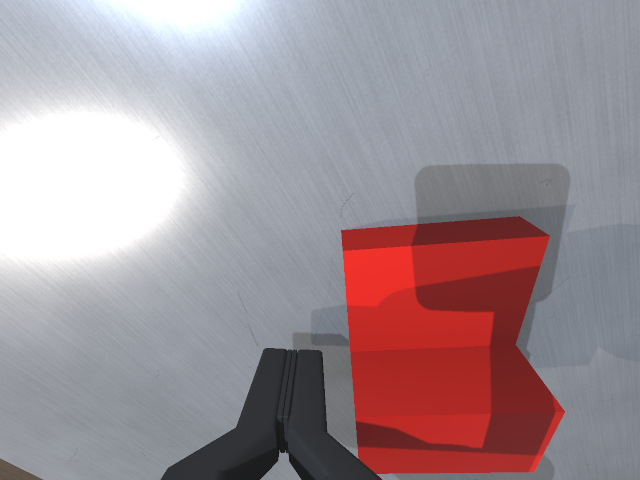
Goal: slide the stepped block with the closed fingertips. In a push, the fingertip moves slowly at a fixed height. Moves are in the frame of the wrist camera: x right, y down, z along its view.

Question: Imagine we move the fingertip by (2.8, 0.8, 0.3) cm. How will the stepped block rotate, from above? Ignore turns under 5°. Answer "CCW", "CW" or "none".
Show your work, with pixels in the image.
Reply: The push goes from (293, 367) to (369, 385).
In the image, it goes mostly right.
The center of mass is at (430, 359).
The push's line passes below the center of mass.
Pushing right, below the center of mass, turns it counterclockwise.
Answer: CCW

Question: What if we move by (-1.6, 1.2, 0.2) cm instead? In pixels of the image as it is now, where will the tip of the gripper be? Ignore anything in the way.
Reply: (250, 398)
